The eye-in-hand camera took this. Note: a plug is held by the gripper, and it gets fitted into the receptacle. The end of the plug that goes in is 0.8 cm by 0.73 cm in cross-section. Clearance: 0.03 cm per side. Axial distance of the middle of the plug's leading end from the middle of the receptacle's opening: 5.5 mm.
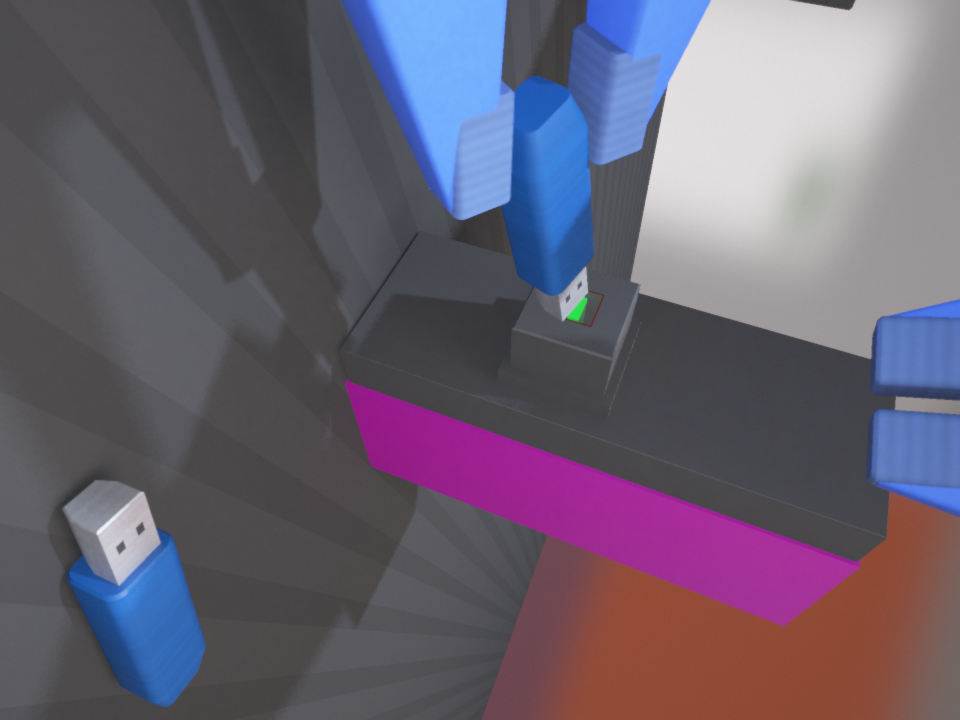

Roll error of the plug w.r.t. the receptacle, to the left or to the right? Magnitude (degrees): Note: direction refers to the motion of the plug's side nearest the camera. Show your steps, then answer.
Across its tip, its midline runs from (547, 312) to (573, 284)
Matched to the receptacle, that would run from (553, 315) to (567, 281)
So it's rolled about 19° to the left
=> left, 19°

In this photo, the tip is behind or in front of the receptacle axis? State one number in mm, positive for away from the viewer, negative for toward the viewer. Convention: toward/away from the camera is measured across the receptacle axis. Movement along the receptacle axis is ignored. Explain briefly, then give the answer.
Tip at (560, 298), receptacle at (577, 305)
Gap along the axis ≈ 5.5 mm
Pushed straight in, it lands at (558, 316)
Its miss has a component of 13.8 px toward the viewer
Scale that way ≈ 3.72 px/mm
Offset = 13.8 / 3.72 = 3.7 mm
=> -3.7

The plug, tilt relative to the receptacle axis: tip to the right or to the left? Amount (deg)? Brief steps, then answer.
Tip at (560, 298)
30 mm back along its center line: (546, 198)
If it were straight, that would be at (575, 173)
The difference has a component of 25.6 px to the left
At about 6.34 px/mm, that's 25.6 / 6.34 = 4.0 mm
Its back end leans asin(4.0 / 30) = 8° that way, so its tip points to the right
=> right, 8°

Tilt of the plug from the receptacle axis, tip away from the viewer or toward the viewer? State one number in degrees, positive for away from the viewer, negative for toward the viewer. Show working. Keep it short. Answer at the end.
Tip at (560, 298)
30 mm back along its center line: (546, 198)
If it were straight, that would be at (575, 173)
The difference has a component of 23.8 px toward the viewer
At about 4.12 px/mm, that's 23.8 / 4.12 = 5.8 mm
Its back end leans asin(5.8 / 30) = 11° that way, so its tip points away from the viewer
=> 11

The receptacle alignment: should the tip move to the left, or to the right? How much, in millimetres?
right, 3.6 mm

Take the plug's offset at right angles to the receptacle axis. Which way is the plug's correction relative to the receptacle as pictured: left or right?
Right
